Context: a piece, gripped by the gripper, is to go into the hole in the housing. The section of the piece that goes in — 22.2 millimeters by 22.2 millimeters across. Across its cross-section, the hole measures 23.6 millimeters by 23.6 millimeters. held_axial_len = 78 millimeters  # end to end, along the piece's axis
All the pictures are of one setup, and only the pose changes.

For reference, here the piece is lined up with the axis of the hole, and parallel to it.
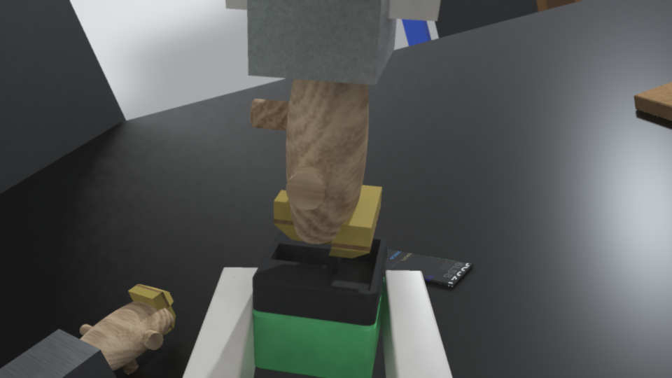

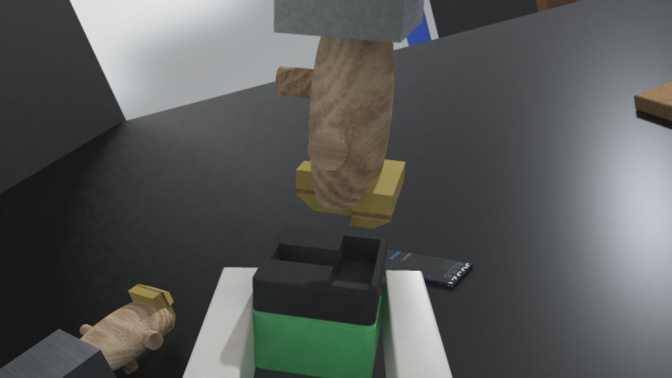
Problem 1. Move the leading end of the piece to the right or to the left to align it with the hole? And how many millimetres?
4 mm left
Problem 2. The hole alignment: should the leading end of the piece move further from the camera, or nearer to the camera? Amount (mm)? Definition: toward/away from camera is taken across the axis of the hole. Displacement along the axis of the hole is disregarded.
2 mm nearer
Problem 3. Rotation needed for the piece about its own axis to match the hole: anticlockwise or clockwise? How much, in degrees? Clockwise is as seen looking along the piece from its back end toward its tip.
3.2° anticlockwise
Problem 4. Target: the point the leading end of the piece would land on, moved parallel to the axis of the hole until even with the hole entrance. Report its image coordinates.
[344, 254]

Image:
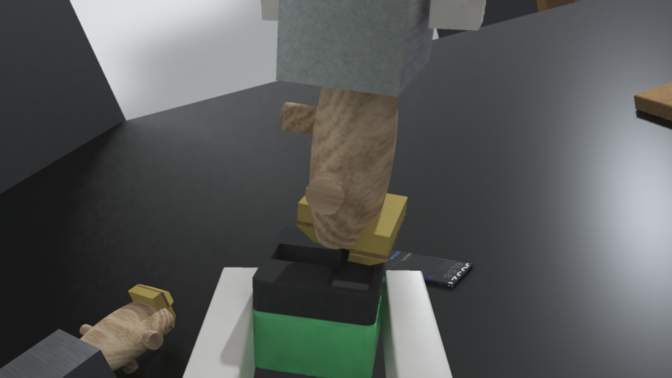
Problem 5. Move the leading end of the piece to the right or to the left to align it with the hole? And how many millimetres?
5 mm left
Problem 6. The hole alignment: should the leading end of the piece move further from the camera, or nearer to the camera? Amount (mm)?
1 mm nearer
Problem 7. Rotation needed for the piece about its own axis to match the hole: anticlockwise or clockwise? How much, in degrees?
6.1° anticlockwise
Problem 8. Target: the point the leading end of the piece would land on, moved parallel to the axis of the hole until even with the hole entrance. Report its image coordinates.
[346, 255]

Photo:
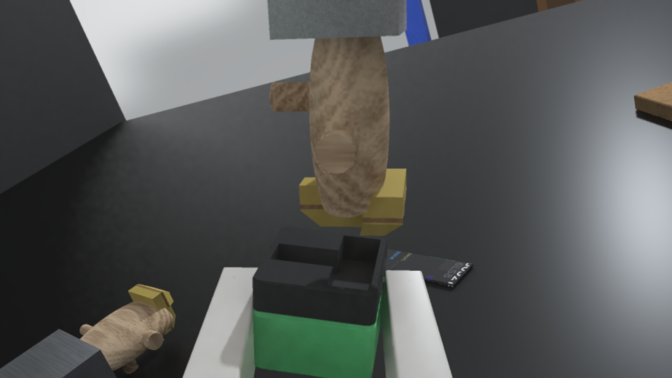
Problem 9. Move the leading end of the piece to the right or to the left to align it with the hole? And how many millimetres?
6 mm left
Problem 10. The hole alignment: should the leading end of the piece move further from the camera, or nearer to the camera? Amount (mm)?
2 mm further
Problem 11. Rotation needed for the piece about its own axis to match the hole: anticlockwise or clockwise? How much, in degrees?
1.3° clockwise
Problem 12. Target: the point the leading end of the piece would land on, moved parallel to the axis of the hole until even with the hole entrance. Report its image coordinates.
[351, 262]

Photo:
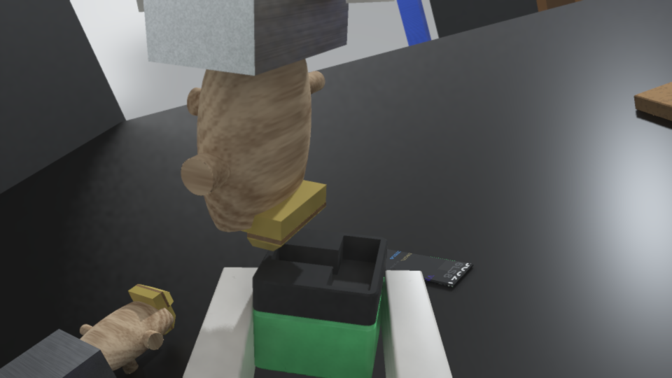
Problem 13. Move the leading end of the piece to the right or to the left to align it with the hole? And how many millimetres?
15 mm right
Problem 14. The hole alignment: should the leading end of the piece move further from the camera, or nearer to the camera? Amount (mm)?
3 mm nearer
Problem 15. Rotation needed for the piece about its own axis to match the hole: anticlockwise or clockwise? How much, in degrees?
13.5° anticlockwise
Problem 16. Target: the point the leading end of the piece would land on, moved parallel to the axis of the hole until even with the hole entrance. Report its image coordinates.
[260, 250]

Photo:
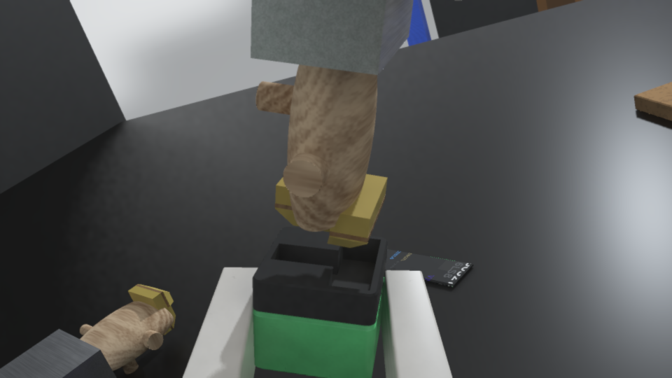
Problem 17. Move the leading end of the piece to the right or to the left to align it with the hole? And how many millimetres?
0 mm
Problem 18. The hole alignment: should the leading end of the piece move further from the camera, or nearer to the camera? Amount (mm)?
0 mm
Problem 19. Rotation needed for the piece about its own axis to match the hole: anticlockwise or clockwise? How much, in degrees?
3.8° anticlockwise
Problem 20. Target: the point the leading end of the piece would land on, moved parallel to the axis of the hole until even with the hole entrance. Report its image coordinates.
[325, 256]

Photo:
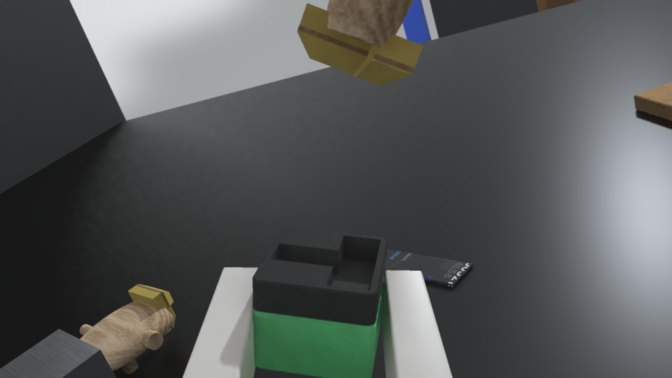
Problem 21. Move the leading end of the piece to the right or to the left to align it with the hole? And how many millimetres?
2 mm left
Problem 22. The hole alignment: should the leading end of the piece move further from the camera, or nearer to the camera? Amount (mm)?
1 mm nearer
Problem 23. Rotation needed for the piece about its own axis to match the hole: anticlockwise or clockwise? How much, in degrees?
13.1° clockwise
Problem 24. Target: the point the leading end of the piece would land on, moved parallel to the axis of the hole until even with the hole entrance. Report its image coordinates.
[334, 255]

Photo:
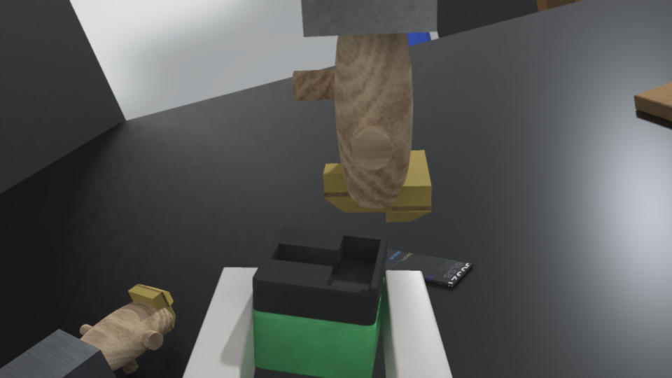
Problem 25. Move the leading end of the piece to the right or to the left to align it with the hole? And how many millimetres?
11 mm left
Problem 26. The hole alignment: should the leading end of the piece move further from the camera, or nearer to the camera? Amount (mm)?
1 mm nearer
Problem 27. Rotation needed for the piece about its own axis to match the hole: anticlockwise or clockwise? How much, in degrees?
5.3° clockwise
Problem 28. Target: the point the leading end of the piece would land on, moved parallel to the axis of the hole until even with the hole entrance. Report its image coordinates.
[373, 257]
